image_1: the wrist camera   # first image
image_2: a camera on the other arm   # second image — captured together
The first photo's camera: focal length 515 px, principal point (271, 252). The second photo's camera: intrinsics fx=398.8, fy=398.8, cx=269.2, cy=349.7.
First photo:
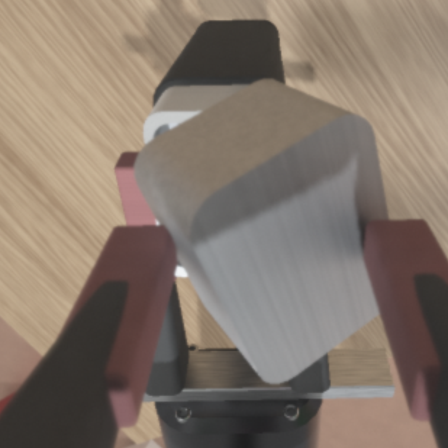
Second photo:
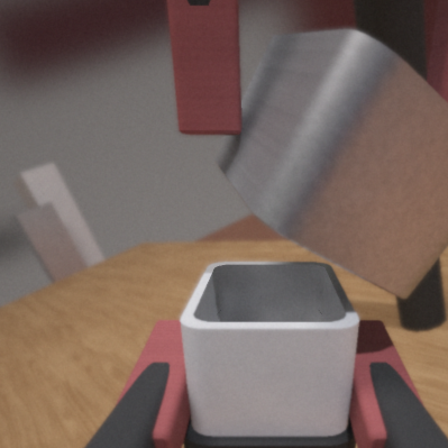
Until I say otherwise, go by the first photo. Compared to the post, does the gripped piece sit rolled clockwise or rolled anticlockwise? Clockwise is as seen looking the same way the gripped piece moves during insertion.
anticlockwise

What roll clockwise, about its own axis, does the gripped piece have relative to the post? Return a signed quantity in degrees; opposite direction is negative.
-18

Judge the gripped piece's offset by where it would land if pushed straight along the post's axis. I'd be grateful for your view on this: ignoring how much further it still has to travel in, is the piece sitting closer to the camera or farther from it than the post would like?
closer

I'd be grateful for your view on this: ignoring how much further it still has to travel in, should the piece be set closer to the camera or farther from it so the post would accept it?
farther

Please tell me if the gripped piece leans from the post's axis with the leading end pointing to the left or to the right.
left

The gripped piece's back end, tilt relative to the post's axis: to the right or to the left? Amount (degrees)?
30 deg right

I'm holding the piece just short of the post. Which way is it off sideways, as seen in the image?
Right.

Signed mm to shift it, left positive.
5.5 mm

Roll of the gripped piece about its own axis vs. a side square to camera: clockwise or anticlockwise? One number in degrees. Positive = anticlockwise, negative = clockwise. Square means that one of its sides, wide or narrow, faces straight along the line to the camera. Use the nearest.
-23

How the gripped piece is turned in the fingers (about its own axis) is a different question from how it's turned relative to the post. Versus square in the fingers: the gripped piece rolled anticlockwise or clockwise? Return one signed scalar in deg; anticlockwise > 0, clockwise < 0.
+18

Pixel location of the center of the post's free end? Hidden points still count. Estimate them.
(218, 201)

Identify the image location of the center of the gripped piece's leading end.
(244, 207)

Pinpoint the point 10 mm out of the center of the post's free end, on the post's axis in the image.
(214, 222)

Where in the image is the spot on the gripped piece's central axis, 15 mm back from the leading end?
(284, 241)

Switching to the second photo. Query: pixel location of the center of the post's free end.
(269, 287)

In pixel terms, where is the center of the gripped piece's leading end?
(302, 223)

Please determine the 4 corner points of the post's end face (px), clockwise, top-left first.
(210, 261), (329, 261), (364, 328), (175, 328)

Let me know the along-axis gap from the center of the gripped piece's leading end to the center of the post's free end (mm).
11.6

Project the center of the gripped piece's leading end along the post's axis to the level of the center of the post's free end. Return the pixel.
(300, 281)

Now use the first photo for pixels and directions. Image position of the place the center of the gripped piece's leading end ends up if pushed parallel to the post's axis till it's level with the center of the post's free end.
(246, 183)

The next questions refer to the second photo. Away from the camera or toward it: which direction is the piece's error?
Away from the camera.

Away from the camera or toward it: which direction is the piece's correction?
Toward the camera.
